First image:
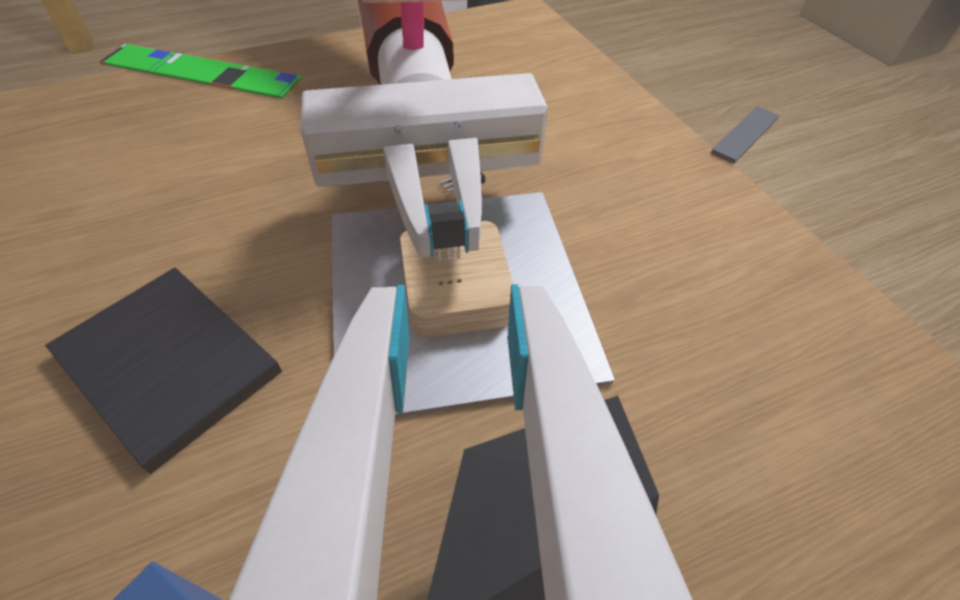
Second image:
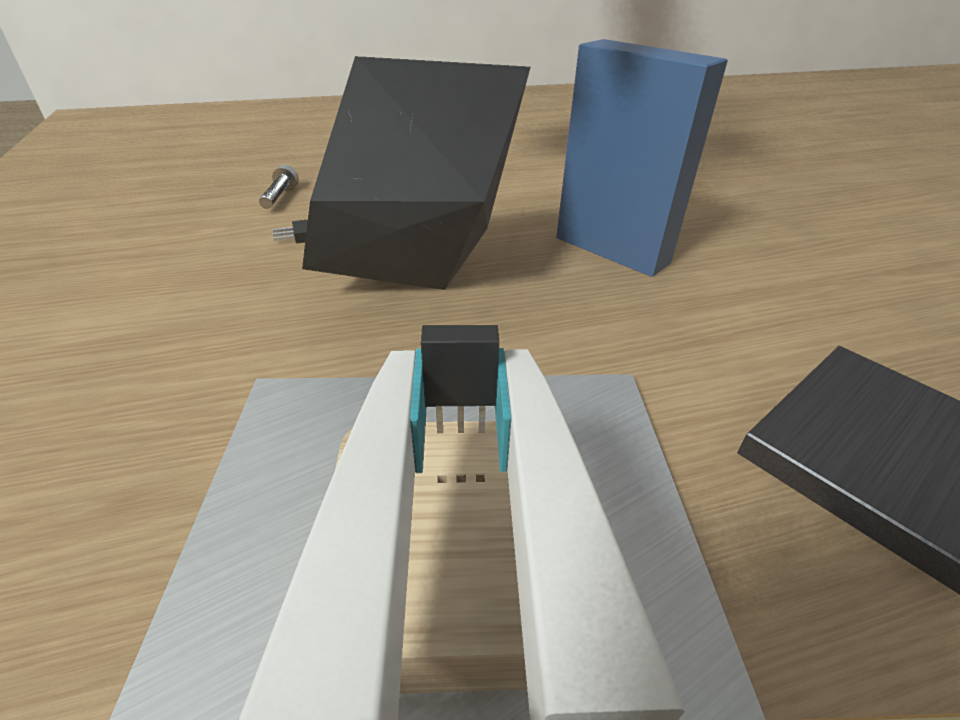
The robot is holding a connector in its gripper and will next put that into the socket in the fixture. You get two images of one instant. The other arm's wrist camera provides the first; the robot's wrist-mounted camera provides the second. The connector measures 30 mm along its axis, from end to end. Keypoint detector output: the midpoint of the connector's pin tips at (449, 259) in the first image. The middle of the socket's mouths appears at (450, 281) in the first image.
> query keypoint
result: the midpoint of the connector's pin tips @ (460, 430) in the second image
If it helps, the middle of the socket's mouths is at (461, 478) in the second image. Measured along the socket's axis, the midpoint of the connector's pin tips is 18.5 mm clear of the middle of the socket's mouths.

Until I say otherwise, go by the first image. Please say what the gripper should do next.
It's lined up and straight, so push it straight in.
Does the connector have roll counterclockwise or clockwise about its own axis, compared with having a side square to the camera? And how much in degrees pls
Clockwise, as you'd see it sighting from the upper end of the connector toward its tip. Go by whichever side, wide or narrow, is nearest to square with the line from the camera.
counterclockwise, 7°
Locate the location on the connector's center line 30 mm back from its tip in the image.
(447, 216)
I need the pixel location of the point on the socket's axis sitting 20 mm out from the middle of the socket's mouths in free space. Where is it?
(449, 257)
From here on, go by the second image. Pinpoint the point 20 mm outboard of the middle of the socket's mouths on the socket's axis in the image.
(460, 426)
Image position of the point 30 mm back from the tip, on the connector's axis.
(460, 333)
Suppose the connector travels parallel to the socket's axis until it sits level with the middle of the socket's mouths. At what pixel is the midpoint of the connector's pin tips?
(461, 478)
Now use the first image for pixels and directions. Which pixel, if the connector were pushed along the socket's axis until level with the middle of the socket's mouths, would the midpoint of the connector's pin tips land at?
(450, 282)
